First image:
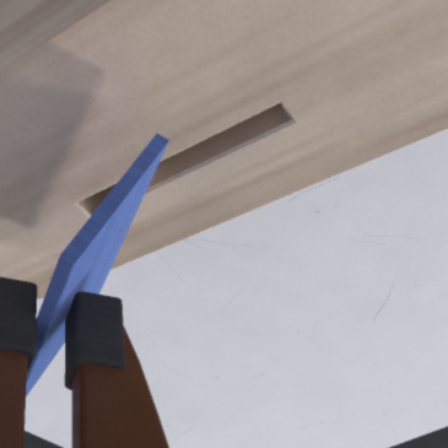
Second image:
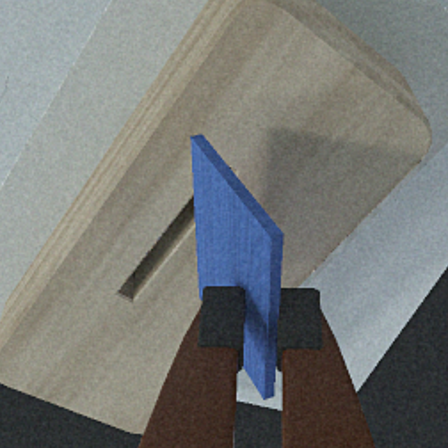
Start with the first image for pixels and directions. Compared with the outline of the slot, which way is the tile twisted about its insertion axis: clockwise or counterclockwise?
It's twisted counterclockwise.
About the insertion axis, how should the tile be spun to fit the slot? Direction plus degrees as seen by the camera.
CW 37°
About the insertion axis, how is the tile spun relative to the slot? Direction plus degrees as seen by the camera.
CCW 37°
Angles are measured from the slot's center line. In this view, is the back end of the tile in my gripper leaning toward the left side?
Yes
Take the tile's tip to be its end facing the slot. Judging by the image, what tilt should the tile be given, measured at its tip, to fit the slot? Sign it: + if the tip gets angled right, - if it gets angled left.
-20°
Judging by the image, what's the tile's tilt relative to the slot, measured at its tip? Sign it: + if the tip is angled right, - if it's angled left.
20°
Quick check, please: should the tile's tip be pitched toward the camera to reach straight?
Yes
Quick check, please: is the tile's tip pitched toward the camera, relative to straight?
No
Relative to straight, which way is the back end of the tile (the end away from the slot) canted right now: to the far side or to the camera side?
Camera side
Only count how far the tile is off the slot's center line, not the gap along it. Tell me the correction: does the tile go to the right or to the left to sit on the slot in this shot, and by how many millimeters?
To the right, 9.2 millimeters
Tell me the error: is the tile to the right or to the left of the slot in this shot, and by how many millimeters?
To the left, 9.2 millimeters
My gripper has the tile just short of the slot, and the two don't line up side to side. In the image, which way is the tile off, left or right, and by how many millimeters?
Left, 9.2 mm
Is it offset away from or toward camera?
Away
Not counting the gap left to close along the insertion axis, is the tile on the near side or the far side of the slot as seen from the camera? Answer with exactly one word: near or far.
far
